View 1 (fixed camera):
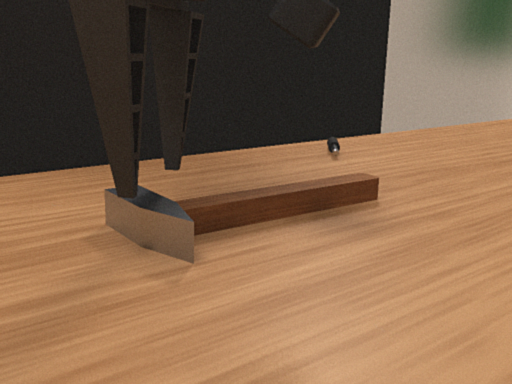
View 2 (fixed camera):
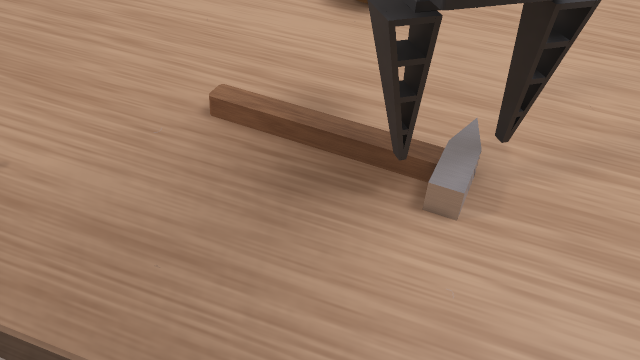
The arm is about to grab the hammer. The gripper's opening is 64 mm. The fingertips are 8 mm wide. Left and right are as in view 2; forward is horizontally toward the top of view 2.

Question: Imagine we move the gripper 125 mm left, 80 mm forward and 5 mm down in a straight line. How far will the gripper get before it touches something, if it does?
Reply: All the way
